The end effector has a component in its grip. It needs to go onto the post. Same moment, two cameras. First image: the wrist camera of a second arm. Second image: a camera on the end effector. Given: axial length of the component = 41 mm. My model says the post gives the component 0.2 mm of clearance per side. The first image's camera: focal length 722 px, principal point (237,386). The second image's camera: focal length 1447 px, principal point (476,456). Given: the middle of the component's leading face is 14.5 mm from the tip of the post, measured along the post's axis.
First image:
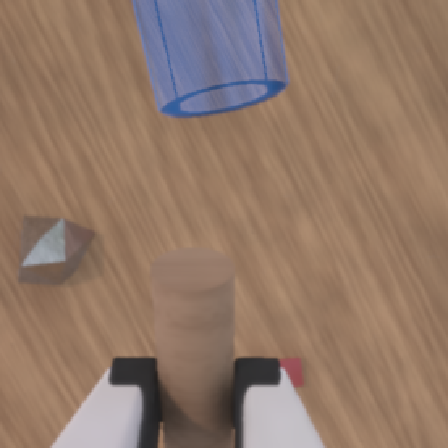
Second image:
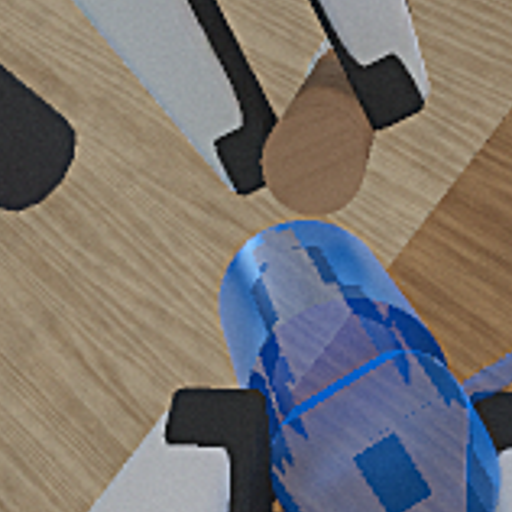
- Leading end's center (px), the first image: (223,97)
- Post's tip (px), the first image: (192,268)
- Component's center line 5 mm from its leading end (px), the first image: (212,40)
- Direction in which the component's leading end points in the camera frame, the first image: [0.18, 0.81, 0.55]
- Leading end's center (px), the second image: (304,303)
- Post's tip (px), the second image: (313,164)
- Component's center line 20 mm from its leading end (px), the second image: (347,392)
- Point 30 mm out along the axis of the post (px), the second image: (274,253)
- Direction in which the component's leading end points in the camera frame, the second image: [-0.24, -0.37, 0.90]
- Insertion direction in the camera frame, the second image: [-0.02, -0.37, 0.93]
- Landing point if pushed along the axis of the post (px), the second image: (319,255)
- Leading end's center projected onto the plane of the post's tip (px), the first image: (223,235)
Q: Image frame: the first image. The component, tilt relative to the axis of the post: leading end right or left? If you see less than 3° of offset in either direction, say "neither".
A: Right
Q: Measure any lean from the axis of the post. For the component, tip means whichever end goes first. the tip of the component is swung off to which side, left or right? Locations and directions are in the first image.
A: right
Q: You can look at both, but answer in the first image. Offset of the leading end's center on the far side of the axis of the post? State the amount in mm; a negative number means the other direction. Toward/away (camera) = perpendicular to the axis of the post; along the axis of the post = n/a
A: +6.8
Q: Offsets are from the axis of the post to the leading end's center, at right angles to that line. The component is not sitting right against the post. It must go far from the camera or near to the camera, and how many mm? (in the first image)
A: Near to the camera, by 6.8 mm.
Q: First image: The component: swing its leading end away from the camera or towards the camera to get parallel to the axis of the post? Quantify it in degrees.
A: 6° away
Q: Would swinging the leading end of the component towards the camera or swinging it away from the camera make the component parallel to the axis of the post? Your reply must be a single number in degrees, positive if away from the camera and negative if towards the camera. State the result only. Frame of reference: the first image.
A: +6
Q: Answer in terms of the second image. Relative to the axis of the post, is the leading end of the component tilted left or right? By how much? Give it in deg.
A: 13° left
